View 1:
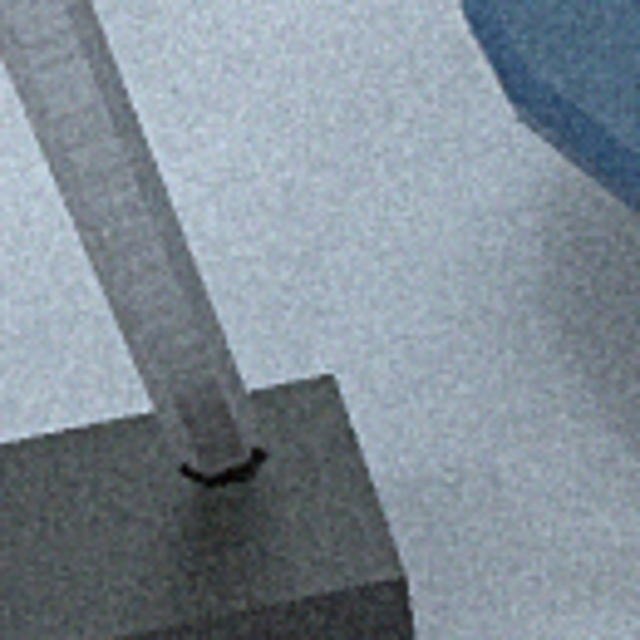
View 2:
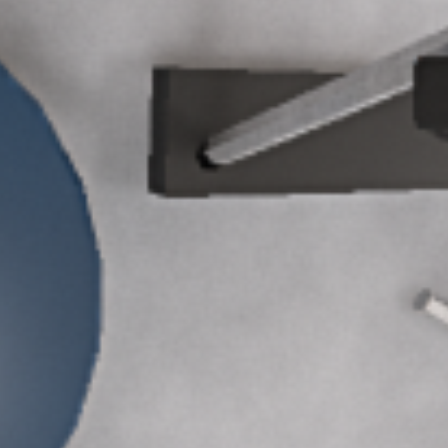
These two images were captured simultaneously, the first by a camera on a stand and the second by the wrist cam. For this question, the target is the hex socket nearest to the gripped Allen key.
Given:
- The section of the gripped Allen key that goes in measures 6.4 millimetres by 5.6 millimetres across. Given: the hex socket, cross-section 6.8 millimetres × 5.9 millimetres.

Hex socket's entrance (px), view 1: [223, 462]
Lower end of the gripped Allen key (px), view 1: [217, 441]
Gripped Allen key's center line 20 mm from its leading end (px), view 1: [147, 272]
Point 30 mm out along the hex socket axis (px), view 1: [159, 93]
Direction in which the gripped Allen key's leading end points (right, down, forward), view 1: [0.23, 0.63, 0.74]
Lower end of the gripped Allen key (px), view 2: [217, 151]
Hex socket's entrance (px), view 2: [210, 156]
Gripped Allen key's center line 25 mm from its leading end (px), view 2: [293, 118]
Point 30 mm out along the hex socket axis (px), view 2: [281, 174]
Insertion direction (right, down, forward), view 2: [-0.31, -0.04, 0.95]
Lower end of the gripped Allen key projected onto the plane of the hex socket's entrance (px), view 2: [211, 149]
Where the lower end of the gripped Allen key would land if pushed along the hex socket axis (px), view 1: [223, 472]

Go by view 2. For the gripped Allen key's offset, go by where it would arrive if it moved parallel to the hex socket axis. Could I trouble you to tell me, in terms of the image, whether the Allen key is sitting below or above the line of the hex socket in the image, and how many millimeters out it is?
Above, 1.3 mm

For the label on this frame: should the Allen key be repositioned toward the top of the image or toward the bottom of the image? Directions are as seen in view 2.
Bottom

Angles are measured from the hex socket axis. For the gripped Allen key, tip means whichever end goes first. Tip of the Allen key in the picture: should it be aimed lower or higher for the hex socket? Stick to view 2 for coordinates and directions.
higher

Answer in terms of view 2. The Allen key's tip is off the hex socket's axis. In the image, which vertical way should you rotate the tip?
Up

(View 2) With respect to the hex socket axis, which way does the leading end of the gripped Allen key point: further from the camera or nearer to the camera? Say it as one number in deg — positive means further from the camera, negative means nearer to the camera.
-5

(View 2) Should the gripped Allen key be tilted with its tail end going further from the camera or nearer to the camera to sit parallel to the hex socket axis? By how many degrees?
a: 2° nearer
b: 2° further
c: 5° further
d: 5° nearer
d

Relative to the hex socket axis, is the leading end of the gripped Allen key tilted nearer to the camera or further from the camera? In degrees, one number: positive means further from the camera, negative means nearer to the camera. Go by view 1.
20
